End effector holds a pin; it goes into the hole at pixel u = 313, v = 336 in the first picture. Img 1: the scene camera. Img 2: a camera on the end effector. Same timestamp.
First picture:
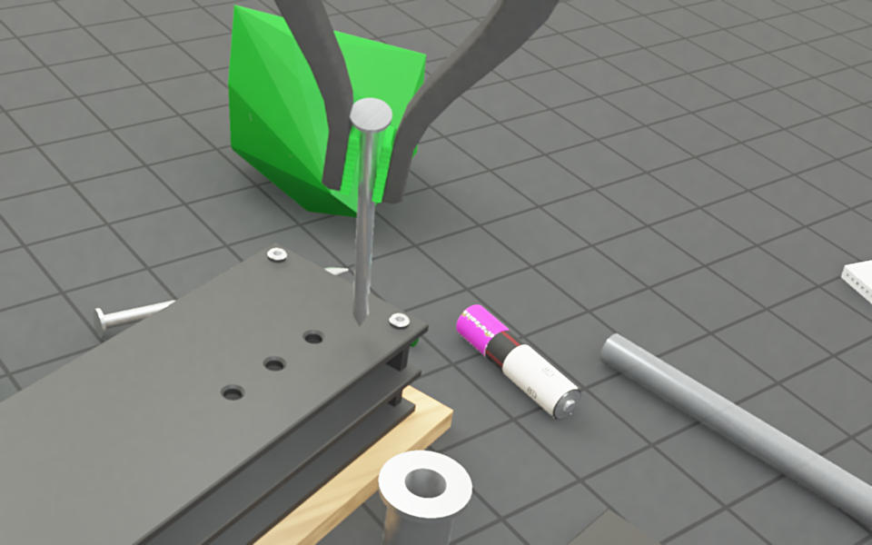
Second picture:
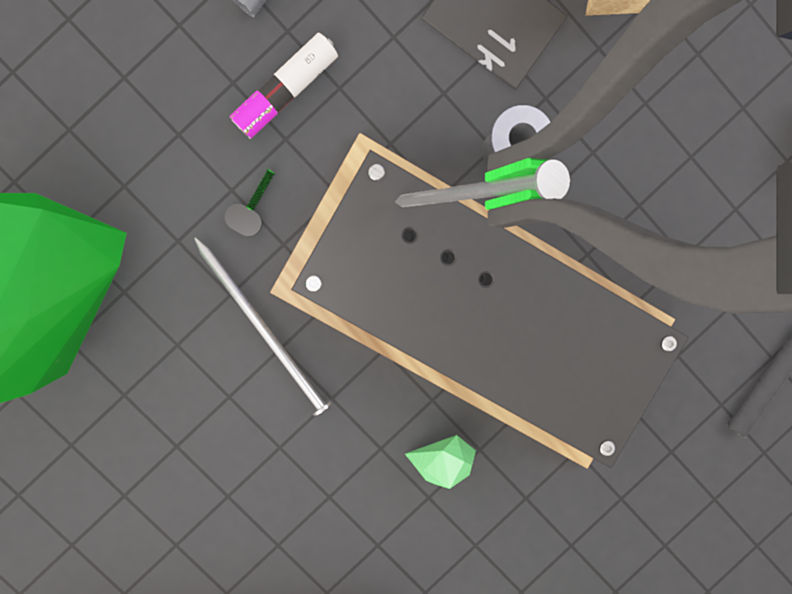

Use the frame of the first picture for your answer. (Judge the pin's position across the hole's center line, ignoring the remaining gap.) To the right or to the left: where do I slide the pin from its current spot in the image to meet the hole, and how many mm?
To the left, 11.0 mm
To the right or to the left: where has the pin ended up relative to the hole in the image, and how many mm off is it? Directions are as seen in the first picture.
To the right, 11.0 mm
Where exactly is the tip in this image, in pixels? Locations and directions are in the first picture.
(359, 325)
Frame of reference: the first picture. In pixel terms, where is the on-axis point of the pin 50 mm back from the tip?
(366, 202)
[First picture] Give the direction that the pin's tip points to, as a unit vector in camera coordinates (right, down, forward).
[-0.08, 0.57, 0.82]
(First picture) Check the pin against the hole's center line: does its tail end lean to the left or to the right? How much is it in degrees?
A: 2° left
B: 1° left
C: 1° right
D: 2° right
A
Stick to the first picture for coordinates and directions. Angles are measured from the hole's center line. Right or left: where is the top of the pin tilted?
left
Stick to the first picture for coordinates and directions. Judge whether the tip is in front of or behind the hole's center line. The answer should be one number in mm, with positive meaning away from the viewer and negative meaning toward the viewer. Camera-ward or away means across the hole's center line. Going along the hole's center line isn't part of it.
3.8
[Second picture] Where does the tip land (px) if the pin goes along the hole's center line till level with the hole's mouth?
(395, 202)
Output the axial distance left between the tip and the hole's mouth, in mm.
2.1 mm
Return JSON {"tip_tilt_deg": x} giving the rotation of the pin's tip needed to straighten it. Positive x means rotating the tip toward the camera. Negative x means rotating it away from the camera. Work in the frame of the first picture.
{"tip_tilt_deg": 21}
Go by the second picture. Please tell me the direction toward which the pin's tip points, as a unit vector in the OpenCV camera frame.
[-0.42, -0.08, 0.91]
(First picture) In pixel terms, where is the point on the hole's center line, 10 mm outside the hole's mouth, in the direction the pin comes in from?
(316, 304)
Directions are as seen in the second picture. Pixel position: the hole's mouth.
(410, 235)
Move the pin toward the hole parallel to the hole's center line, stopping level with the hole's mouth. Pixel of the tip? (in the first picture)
(358, 332)
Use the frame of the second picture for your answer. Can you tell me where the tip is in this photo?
(395, 201)
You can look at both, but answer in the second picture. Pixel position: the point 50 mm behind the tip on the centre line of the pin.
(479, 190)
